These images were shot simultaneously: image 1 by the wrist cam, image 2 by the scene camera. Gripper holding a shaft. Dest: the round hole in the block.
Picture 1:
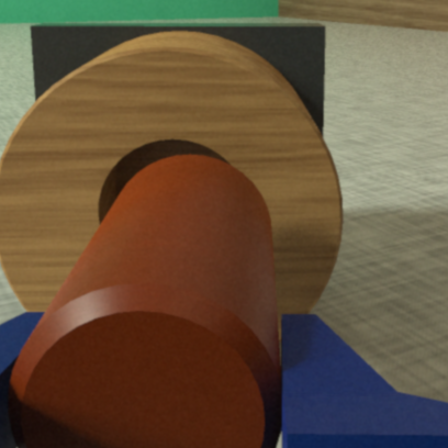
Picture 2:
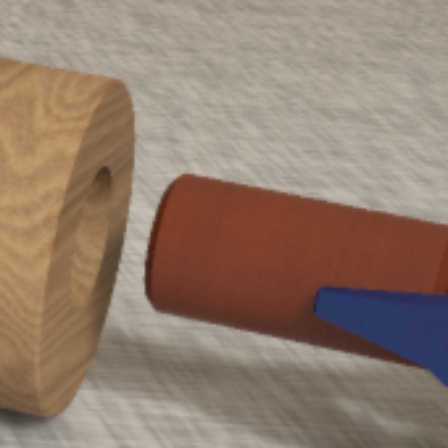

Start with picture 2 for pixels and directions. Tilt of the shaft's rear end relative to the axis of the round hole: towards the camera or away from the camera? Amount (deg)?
Towards, 2°
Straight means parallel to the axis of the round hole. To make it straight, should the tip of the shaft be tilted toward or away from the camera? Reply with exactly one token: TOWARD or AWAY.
TOWARD
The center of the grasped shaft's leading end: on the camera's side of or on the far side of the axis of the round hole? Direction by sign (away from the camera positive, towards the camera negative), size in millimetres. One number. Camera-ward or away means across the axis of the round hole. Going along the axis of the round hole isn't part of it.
4
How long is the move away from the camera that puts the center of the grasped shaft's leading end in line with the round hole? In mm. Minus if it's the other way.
-4
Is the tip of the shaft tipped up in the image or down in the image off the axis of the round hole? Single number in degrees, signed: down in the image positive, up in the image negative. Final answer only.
-1
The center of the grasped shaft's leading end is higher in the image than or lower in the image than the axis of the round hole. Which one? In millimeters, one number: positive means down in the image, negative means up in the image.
-2
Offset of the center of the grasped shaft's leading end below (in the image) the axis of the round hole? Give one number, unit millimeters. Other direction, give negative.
-2
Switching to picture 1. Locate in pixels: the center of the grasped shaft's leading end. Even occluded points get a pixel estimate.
(192, 229)
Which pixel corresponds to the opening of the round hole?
(174, 212)
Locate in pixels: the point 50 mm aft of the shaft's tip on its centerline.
(149, 399)
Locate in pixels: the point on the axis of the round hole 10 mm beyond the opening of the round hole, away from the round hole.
(169, 230)
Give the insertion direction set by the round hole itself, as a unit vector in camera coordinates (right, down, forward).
[-0.06, -0.22, 0.97]
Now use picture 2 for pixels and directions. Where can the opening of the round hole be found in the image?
(91, 238)
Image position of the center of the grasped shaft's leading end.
(162, 240)
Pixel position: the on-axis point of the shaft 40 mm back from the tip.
(375, 284)
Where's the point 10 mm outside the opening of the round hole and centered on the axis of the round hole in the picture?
(143, 248)
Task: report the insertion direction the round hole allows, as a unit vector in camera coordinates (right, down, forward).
[-0.92, -0.19, 0.33]
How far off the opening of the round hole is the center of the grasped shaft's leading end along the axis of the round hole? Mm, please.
12 mm
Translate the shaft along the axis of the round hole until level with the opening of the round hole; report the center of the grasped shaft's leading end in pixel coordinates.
(97, 227)
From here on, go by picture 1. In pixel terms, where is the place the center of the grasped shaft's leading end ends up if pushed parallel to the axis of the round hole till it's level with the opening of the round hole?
(195, 206)
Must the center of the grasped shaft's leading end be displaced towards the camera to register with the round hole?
No
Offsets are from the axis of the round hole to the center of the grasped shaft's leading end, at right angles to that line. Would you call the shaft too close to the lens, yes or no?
Yes
